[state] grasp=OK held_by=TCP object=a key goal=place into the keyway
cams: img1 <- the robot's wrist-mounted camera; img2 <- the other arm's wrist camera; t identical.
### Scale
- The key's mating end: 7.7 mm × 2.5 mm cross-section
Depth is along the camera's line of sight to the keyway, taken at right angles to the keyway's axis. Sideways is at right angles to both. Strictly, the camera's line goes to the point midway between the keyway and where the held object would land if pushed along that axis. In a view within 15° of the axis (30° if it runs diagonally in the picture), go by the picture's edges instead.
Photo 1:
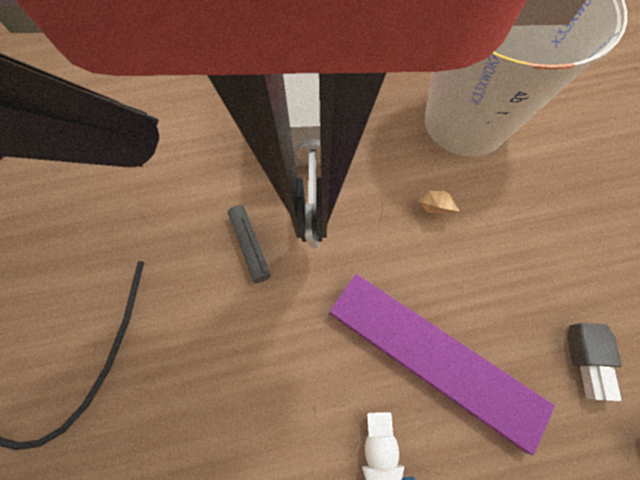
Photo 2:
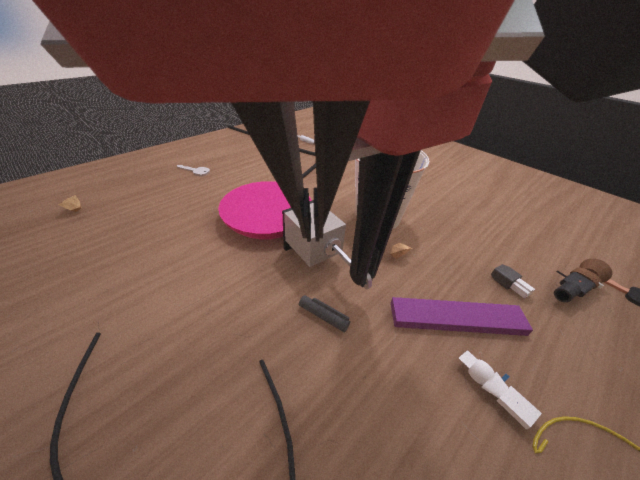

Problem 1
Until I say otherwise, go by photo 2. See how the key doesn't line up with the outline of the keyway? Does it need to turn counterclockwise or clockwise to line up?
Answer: clockwise
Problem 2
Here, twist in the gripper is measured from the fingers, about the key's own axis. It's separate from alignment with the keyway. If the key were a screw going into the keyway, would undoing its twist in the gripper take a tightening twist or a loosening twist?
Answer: It would take a tightening twist of 11 degrees.
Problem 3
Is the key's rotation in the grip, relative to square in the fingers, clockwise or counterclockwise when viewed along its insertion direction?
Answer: Counterclockwise
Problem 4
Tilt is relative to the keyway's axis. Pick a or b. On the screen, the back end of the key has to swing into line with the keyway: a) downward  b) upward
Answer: b
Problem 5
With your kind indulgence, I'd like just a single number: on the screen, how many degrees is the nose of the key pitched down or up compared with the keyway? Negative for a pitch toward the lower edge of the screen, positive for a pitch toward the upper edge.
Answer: +3°
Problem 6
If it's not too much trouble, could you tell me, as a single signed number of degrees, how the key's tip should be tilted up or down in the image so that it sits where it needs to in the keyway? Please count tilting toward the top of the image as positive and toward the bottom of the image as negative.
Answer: -3°
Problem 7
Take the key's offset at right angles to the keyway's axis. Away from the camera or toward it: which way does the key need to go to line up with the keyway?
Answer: away
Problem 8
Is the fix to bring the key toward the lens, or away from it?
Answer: Away from the lens, 1.6 mm.
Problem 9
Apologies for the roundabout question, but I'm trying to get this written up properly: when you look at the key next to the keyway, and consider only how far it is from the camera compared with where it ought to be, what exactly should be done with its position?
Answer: Move it farther from the camera
